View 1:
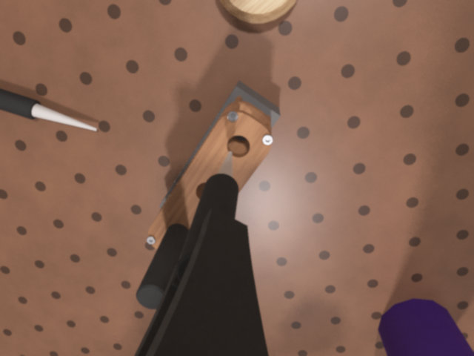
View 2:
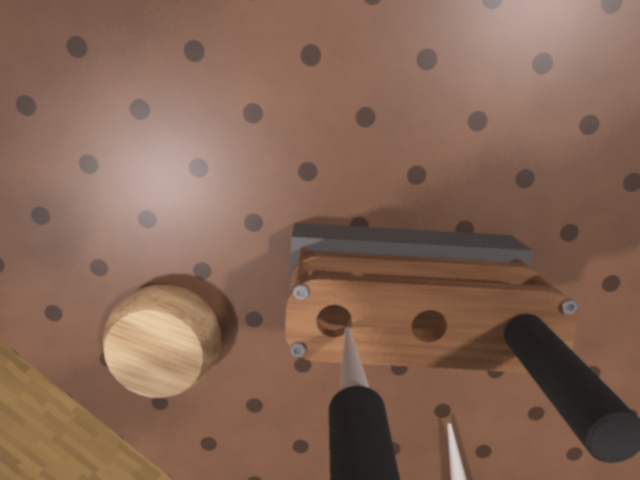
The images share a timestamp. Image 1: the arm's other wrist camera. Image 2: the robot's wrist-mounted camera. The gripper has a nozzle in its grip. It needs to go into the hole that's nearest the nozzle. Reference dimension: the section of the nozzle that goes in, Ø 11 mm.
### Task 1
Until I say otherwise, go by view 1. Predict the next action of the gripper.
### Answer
Shift the nozzle 3.9 mm right and 4.4 mm towards the camera. Then slide it straight in.
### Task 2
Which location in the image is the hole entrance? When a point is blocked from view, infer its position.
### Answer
(238, 146)
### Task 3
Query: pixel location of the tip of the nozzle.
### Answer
(230, 152)
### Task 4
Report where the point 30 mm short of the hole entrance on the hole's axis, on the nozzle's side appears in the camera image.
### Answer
(234, 163)
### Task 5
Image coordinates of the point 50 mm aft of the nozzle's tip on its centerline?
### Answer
(222, 186)
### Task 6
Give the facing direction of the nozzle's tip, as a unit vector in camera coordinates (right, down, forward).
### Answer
[0.06, -0.40, 0.92]
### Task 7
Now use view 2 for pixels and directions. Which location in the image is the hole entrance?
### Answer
(334, 321)
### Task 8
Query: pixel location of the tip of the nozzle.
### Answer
(347, 329)
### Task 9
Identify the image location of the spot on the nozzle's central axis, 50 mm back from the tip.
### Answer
(356, 403)
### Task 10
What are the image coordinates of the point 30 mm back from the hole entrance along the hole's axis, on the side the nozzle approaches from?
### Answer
(336, 359)
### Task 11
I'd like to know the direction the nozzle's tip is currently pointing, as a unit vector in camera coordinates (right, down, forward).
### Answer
[0.00, -0.27, 0.96]
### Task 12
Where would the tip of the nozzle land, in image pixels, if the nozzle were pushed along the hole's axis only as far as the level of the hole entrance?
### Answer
(347, 326)
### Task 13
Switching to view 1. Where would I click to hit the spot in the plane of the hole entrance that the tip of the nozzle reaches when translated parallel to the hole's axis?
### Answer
(230, 151)
